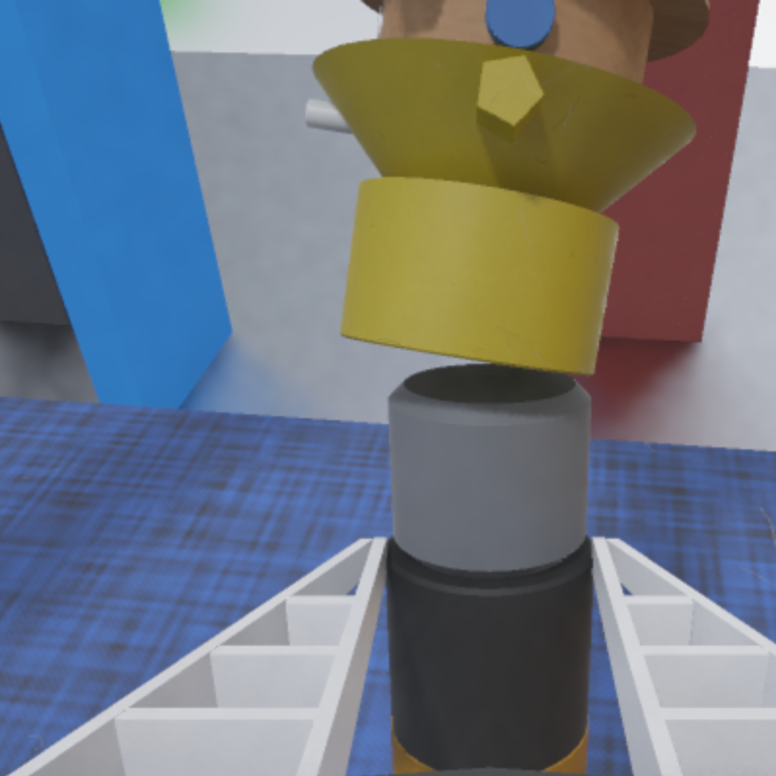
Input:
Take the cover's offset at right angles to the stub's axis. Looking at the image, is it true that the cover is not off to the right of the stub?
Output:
Yes
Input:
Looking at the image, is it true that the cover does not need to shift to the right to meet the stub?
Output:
No
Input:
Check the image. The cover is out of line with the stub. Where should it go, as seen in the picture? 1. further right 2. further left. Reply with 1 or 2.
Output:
1
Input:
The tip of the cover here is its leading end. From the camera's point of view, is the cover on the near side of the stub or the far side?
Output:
The near side.
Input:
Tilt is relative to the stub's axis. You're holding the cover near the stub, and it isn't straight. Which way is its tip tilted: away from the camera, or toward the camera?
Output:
toward
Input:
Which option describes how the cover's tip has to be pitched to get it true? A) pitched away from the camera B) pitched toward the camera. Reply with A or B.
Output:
A
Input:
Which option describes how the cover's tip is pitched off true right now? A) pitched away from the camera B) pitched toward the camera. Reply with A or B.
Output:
B
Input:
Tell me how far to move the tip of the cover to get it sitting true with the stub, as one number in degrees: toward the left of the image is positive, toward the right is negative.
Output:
-9.1°
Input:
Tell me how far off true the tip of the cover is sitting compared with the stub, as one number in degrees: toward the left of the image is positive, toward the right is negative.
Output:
9.1°
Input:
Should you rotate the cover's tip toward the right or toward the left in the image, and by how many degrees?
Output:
Toward the right, 9.1°
